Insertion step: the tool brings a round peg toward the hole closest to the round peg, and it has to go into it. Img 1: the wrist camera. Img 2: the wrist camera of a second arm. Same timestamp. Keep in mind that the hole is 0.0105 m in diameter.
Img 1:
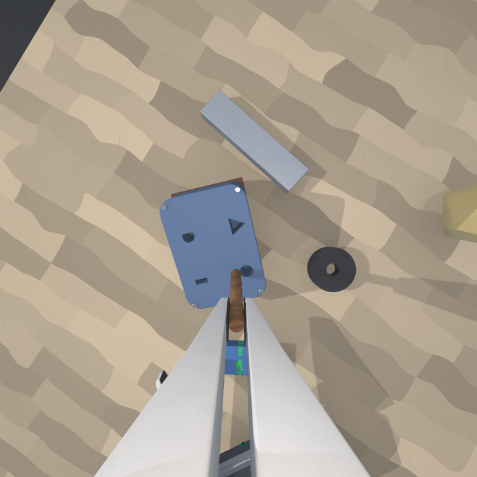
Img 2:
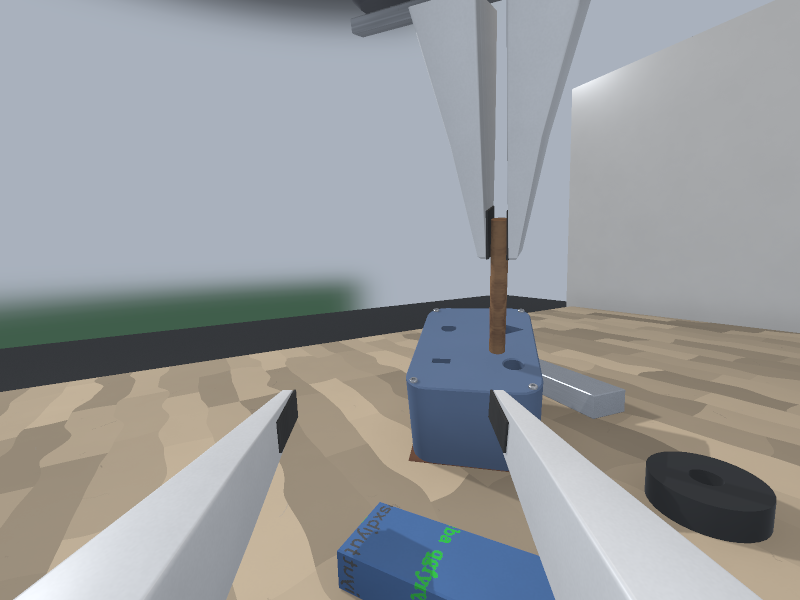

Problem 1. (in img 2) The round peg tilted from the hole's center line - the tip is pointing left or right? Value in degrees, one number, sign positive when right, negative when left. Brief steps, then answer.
Tip at (497, 350)
50 mm back along its center line: (499, 262)
If it were straight, that would be at (497, 262)
The difference has a component of 1.6 px right
At about 2.1 px/mm, that's 1.6 / 2.1 = 0.8 mm
Its rear end leans asin(0.8 / 50) = 1° that way, so its tip points left
Answer: -1

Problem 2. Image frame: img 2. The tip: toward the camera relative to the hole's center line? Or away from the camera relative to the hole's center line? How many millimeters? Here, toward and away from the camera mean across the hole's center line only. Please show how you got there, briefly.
Img 2: tip at (497, 350), hole at (513, 363)
Img 1: tip at (235, 273), hole at (246, 271)
Let g be the gap along the axis, d the offset away from img 2's camera, and s the offset to the right in img 2
s ≈ -8.7 mm
In img 2 it looks 6.7 mm out along the axis: 0.84 g + 0.54 d + 0.01 s = 6.7
In img 1 it looks 1.2 mm out along the axis: 0.39 g - 0.91 d - 0.1 s = 1.2
Solving: g = 6.5 mm, d = 2.4 mm
Answer: Away, 2.4 mm

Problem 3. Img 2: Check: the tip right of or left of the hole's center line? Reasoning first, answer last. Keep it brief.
Tip at (497, 350), hole at (513, 363)
Gap along the axis ≈ 6.5 mm
Pushed straight in, it lands at (496, 360)
Its miss has a component of 16.7 px left
Scale that way ≈ 1.91 px/mm
Offset = 16.7 / 1.91 = 8.7 mm
Answer: Left
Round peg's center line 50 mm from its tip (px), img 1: (236, 305)
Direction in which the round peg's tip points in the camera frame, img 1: [-0.02, -0.26, 0.96]
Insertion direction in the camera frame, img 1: [0.00, -0.27, 0.96]
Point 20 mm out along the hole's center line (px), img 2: (514, 330)
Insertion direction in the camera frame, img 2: [0.10, 0.92, 0.38]
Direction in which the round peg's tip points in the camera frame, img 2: [0.08, 0.92, 0.39]
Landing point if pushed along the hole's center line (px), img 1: (235, 270)
